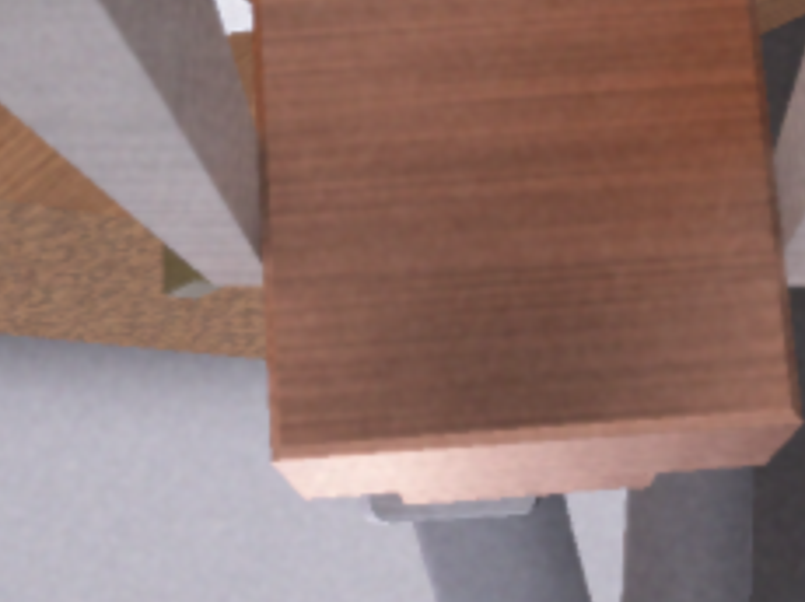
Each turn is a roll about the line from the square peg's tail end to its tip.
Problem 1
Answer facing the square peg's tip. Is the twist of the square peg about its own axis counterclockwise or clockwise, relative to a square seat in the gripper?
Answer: clockwise
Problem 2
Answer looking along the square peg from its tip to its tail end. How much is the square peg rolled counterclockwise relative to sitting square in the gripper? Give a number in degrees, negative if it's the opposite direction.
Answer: -4
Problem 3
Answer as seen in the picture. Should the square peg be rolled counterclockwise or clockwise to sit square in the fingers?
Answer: clockwise
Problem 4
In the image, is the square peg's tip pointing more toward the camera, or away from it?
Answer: away
